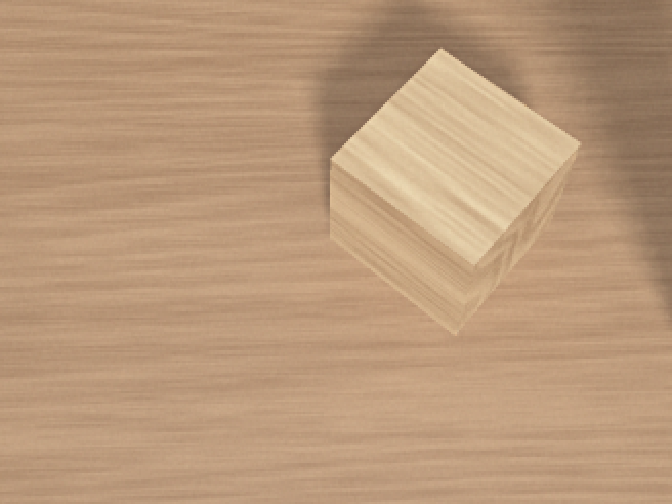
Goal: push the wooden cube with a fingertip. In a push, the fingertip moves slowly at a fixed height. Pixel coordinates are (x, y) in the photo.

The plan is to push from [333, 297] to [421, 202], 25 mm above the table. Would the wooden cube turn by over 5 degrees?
No
